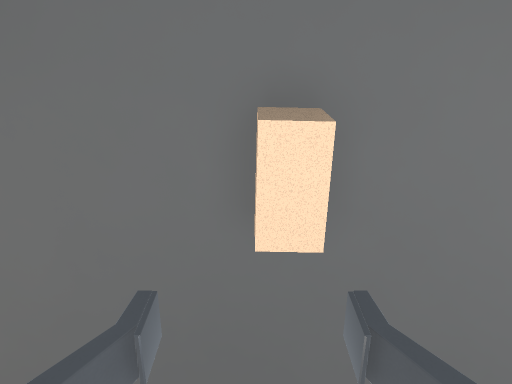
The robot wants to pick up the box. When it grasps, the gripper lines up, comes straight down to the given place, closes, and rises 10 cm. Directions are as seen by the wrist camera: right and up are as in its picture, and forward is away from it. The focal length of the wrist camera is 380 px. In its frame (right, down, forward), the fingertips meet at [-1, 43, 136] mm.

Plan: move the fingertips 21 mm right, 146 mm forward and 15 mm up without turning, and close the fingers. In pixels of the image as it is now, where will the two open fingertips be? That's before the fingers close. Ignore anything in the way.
[237, 229] and [326, 229]

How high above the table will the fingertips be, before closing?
32 mm

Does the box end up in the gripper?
Yes.

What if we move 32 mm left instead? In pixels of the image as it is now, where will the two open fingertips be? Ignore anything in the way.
[69, 313] and [254, 313]

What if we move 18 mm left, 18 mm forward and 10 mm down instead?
[127, 325] and [290, 325]

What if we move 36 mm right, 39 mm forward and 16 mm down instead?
[260, 321] and [404, 321]

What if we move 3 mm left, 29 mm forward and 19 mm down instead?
[171, 336] and [323, 336]

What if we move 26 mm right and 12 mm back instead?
[231, 325] and [433, 325]

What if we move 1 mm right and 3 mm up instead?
[162, 304] and [347, 304]

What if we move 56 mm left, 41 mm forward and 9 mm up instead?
[61, 264] and [203, 265]

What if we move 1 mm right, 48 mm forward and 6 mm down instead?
[186, 293] and [323, 294]
